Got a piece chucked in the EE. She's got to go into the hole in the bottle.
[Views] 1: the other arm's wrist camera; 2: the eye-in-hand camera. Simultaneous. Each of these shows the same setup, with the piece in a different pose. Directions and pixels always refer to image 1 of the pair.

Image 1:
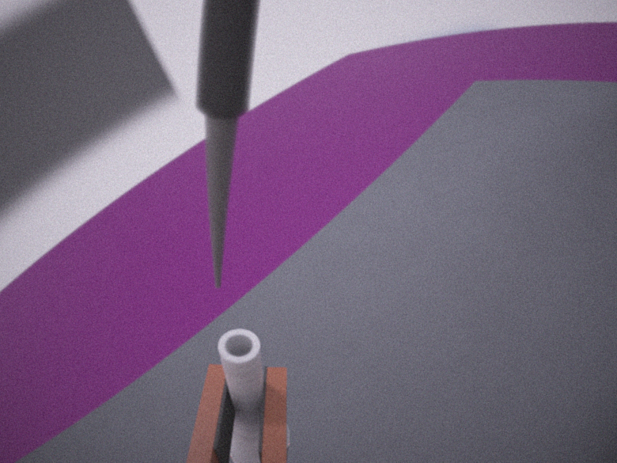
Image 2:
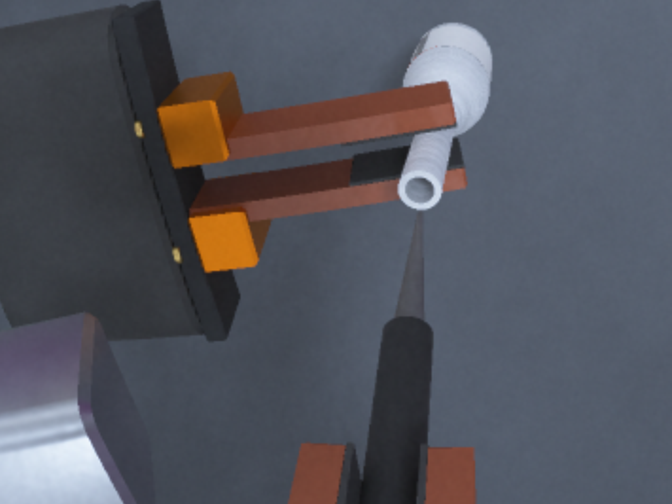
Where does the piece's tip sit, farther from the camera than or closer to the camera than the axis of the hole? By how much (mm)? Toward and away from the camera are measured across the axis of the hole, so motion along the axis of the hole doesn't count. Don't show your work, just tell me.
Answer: farther, 3.2 mm

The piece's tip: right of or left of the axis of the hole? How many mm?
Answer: left, 2.3 mm

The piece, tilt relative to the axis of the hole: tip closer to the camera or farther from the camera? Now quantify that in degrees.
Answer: closer, 1°

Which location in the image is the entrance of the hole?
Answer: (238, 345)

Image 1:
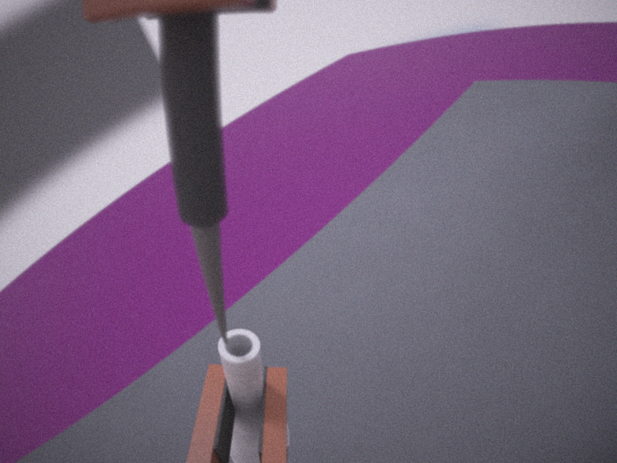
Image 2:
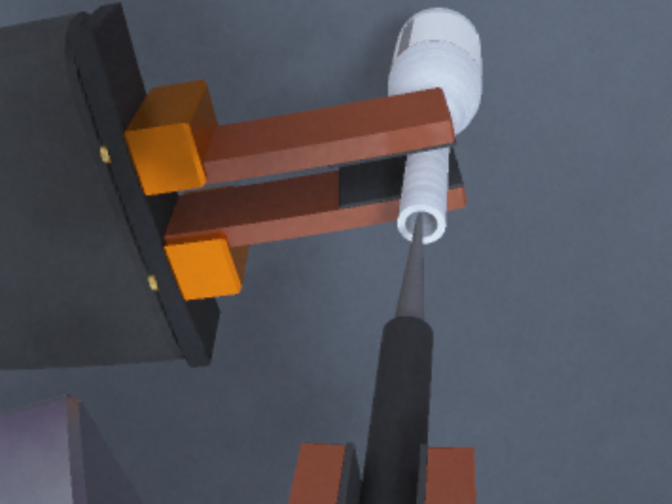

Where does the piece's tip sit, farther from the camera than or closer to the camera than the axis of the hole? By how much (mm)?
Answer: farther, 1.0 mm

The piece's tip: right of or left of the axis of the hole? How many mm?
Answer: left, 2.8 mm

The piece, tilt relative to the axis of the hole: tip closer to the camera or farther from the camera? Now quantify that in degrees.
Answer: 0°

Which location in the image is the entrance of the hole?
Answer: (238, 345)
